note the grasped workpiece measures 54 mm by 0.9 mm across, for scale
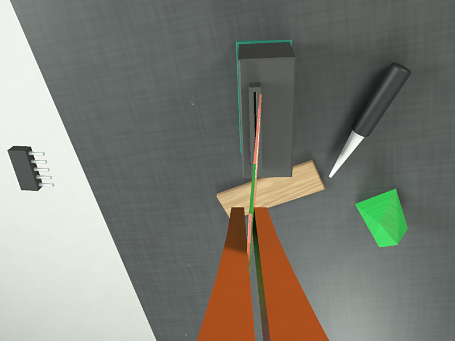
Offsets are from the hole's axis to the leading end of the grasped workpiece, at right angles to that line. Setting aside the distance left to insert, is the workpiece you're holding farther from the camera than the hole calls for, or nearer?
Nearer
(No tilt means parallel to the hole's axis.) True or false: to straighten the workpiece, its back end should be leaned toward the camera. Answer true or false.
true
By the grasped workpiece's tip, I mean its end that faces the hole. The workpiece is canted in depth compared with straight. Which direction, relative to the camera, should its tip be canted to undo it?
Away from the camera
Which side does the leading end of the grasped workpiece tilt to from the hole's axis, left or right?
right
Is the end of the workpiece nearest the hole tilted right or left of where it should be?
right
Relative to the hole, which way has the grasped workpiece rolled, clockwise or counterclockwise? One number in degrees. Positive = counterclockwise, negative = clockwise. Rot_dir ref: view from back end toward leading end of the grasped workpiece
-4
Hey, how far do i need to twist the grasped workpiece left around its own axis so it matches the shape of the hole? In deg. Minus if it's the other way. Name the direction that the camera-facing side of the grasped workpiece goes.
4
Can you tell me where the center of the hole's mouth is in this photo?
[255, 133]
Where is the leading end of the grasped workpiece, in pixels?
[258, 143]
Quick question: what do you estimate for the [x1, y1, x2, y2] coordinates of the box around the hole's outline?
[253, 94, 257, 169]
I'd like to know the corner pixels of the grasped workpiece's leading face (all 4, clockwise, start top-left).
[259, 96], [261, 96], [256, 184], [255, 184]
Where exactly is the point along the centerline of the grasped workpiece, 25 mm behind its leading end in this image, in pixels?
[255, 171]
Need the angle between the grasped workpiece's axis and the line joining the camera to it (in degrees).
31
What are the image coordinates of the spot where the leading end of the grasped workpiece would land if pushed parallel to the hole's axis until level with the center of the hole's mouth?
[255, 107]
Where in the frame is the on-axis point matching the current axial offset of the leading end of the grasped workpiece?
[257, 173]
